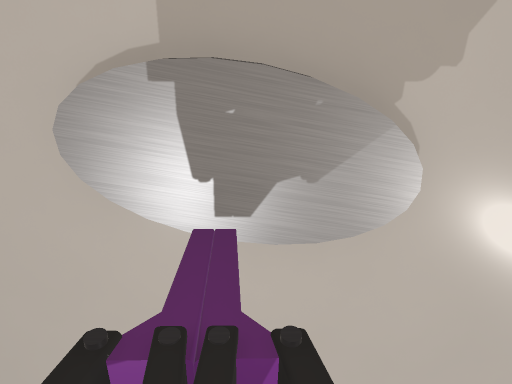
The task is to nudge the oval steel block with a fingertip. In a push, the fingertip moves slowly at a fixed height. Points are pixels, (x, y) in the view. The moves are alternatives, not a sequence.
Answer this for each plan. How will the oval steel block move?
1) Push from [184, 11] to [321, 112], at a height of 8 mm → It slides, and turns clockwise by about 15° (seen from above).
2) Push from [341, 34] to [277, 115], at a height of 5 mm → It slides along with almost no turn.
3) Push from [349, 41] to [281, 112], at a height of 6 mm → It slides along with almost no turn.
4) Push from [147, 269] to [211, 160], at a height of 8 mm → It slides, and turns clockwise by about 15° (seen from above).
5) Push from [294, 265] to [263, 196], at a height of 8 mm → It slides along with almost no turn.
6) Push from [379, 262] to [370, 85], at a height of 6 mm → It slides, and turns counterclockwise by about 40° (seen from above).
